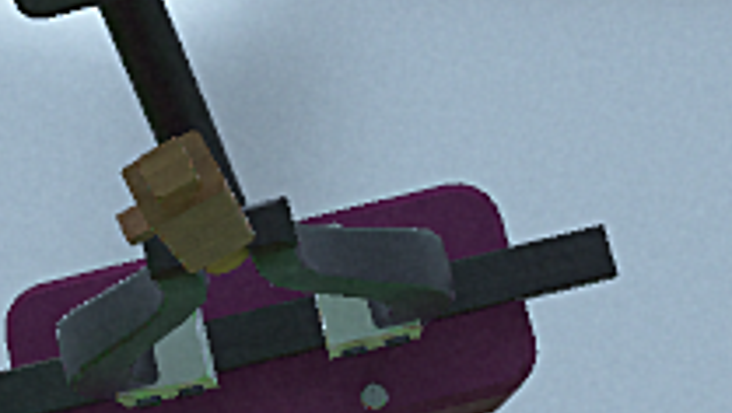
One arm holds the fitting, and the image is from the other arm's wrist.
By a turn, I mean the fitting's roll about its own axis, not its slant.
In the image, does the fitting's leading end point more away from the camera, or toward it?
Toward
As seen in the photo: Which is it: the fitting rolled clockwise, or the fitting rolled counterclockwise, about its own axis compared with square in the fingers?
Counterclockwise
